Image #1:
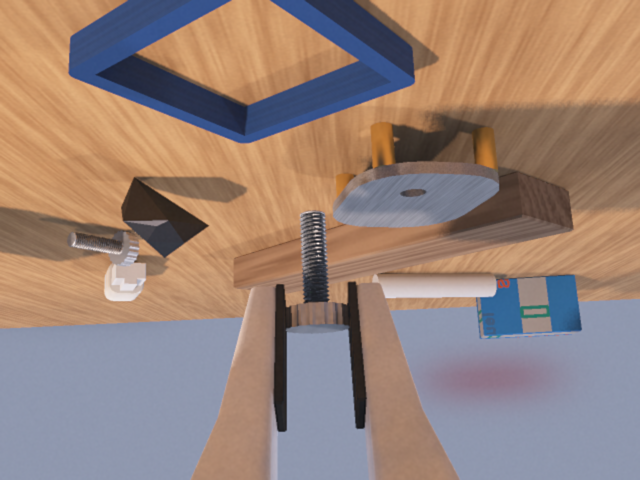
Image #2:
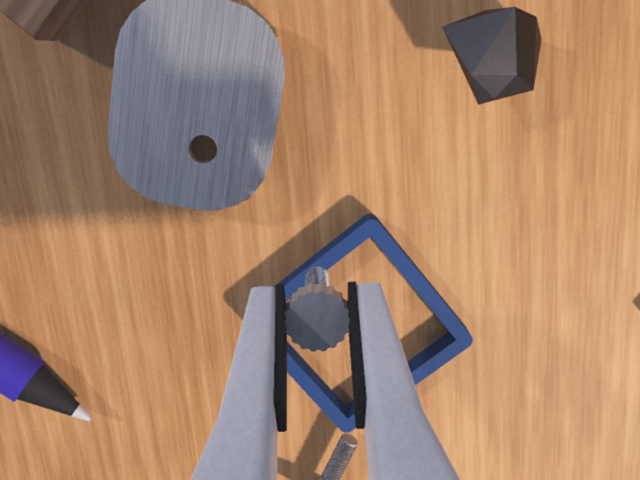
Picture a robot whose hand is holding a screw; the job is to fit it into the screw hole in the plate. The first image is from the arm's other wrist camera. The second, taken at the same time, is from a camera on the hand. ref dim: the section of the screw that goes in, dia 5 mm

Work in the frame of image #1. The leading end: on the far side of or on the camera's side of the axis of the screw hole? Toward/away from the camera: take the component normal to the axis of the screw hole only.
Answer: camera's side
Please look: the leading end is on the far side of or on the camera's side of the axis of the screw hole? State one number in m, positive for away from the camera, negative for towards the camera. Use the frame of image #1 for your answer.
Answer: -0.0280
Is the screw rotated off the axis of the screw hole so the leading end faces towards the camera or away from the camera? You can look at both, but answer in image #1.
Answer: away
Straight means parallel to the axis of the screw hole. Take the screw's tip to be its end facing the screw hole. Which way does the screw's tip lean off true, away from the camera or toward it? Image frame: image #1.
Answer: Away
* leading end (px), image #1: [312, 213]
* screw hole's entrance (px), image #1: [413, 192]
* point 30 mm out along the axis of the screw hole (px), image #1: [423, 321]
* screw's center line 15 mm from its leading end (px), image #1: [316, 291]
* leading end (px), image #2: [316, 276]
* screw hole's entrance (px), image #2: [202, 149]
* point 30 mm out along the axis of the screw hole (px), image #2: [175, 174]
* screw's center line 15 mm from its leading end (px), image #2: [317, 306]
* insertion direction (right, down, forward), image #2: [-0.01, -0.28, 0.96]
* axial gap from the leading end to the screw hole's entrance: 0.0115 m
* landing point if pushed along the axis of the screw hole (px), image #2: [316, 260]
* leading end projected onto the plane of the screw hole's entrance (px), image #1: [310, 157]
